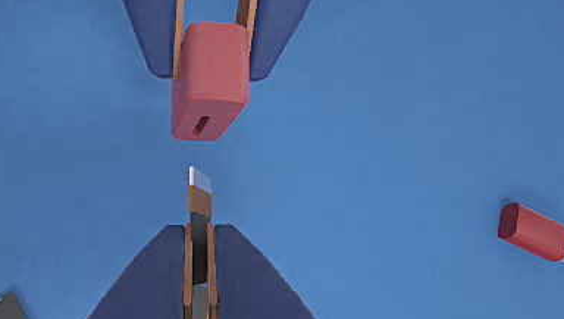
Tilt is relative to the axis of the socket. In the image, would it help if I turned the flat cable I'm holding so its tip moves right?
Yes

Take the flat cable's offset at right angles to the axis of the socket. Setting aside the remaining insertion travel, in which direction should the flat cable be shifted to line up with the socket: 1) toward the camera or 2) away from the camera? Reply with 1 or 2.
1
